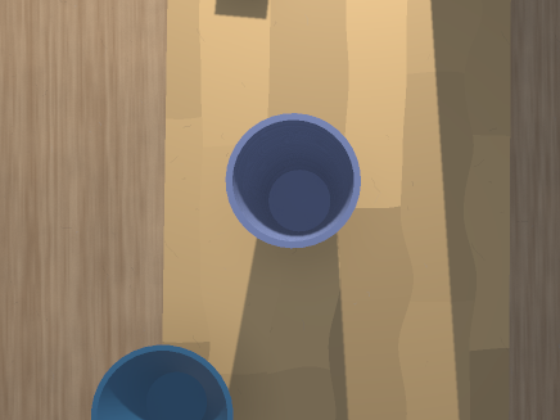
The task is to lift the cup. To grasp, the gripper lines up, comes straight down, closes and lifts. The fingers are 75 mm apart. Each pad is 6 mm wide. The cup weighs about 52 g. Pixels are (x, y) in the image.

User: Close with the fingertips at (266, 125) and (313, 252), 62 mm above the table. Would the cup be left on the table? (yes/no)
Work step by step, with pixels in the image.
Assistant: Way in: clear.
The fingers overlap it by 21 mm from their tips.
Width at the pads: 67 mm
Once gripped, the pads press on it about 5° from head-on.
Weight: about 52 g
Center of mass: (297, 192), 4 mm horizontally from the middle of where it's gripped
The pads can hold that.
Answer: no
